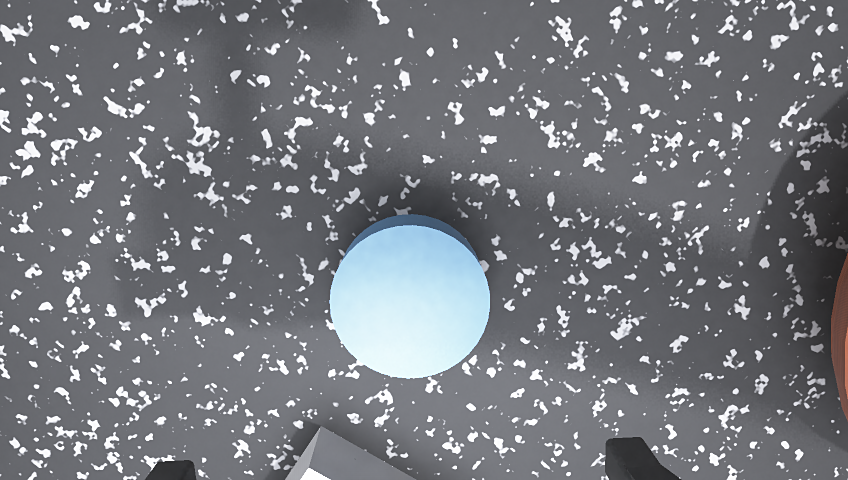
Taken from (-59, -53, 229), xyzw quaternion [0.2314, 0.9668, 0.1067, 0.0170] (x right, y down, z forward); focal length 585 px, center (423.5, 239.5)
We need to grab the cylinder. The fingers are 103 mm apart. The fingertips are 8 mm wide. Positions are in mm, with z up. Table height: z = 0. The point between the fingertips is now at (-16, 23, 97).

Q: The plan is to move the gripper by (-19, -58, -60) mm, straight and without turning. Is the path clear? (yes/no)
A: yes

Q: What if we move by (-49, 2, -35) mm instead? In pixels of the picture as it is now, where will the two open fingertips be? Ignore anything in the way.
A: (380, 348) and (718, 331)
